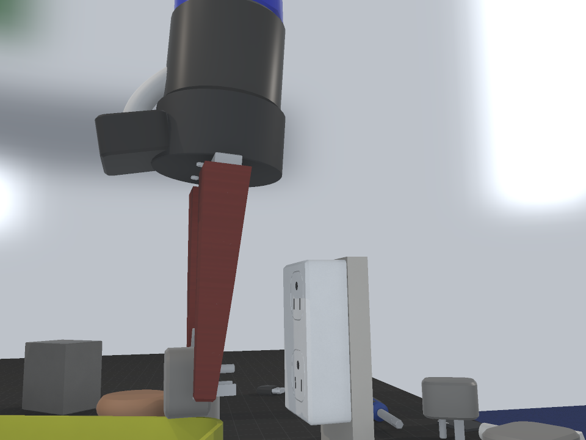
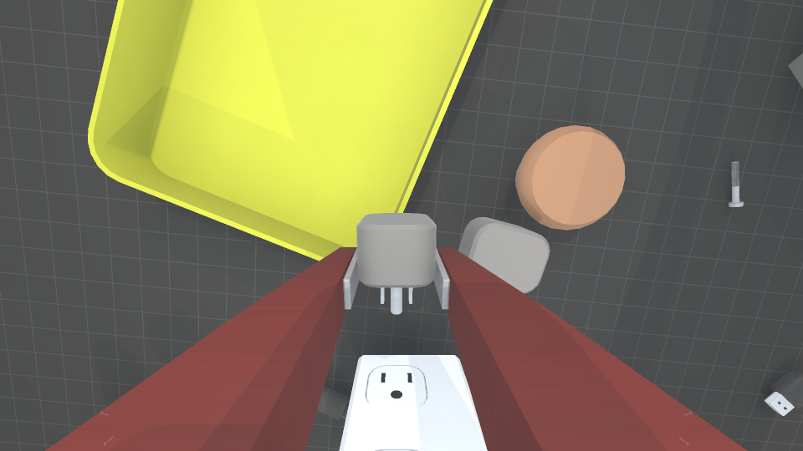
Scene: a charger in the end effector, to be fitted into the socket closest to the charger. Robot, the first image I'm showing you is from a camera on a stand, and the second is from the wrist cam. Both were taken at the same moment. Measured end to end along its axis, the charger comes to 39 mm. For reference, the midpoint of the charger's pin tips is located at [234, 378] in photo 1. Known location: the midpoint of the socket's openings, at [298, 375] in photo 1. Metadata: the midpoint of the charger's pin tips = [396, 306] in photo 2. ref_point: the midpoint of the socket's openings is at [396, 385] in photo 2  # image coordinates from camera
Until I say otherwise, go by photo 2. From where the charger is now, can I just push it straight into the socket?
Yes. It's lined up and straight, so push it straight in.
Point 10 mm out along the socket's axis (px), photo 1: [282, 376]
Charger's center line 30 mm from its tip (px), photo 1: [181, 381]
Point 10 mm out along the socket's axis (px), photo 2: [396, 365]
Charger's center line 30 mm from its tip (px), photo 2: [396, 239]
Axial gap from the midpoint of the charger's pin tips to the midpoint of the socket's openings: 39 mm
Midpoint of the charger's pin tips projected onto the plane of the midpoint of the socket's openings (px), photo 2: [396, 385]
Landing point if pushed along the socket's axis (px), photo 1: [298, 375]
